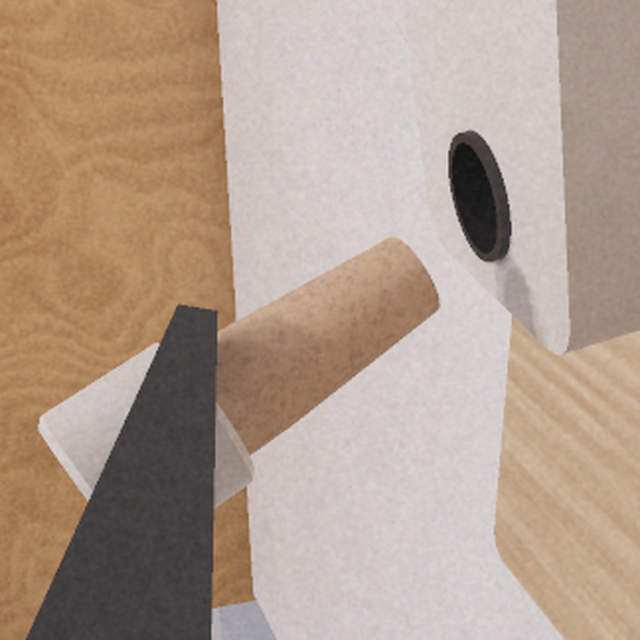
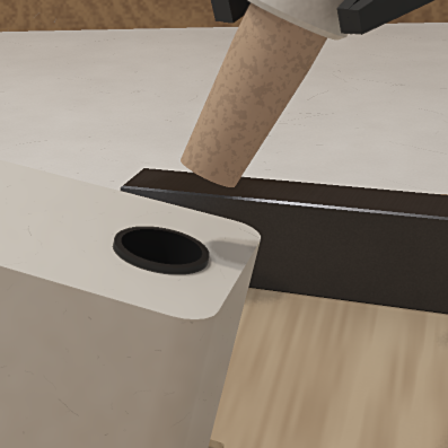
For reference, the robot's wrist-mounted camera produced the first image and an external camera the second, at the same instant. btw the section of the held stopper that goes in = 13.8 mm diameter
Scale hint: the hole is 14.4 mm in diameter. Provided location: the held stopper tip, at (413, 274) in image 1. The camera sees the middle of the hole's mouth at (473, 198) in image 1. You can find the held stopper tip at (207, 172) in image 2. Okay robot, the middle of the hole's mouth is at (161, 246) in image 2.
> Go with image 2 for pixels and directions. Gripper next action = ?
Tilt the held stopper's rear end 15.3 degrees left and 7.9 degrees towards the camera, pivoting on its tip. Move the held stopper 5.2 mm left and 7.8 mm towards the camera. Then guide it straight in.
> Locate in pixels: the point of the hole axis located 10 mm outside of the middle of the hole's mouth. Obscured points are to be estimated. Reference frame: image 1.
(402, 217)
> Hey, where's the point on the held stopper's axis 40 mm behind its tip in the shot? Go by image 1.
(134, 459)
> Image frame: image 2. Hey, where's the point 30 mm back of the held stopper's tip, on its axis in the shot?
(291, 15)
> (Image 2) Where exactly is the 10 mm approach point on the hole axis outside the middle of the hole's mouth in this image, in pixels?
(172, 194)
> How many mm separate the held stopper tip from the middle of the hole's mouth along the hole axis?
12.3 mm
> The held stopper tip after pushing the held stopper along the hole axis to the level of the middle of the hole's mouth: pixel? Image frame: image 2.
(193, 235)
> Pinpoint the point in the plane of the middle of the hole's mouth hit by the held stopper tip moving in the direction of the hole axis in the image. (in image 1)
(503, 249)
